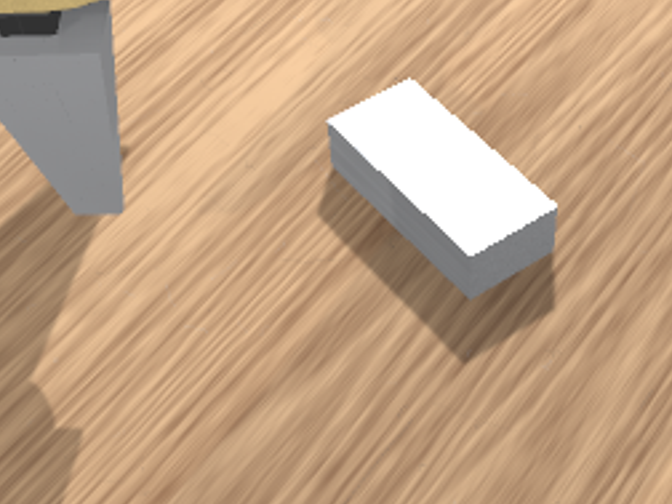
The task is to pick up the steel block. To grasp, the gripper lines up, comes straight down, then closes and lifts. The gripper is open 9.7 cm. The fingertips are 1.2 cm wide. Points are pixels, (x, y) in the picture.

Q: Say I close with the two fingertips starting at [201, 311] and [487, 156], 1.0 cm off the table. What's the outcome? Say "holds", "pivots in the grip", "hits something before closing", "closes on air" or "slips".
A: holds
